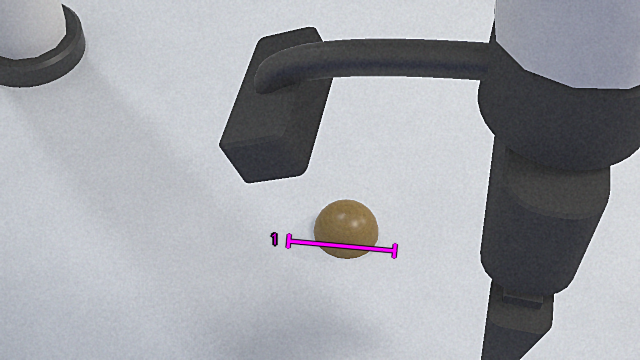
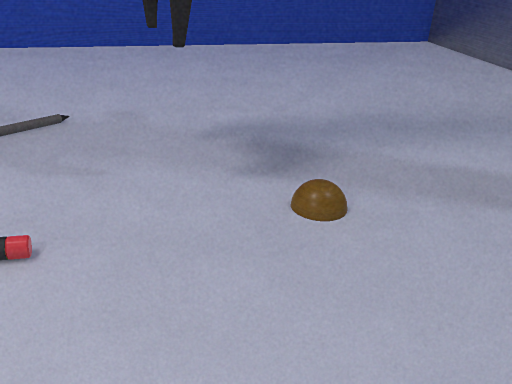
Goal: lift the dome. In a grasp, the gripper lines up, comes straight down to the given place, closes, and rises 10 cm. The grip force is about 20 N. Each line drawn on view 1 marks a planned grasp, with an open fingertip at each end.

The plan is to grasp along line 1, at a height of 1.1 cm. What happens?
A finger catches its edge, and pushes it aside.

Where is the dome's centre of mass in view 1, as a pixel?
[346, 224]
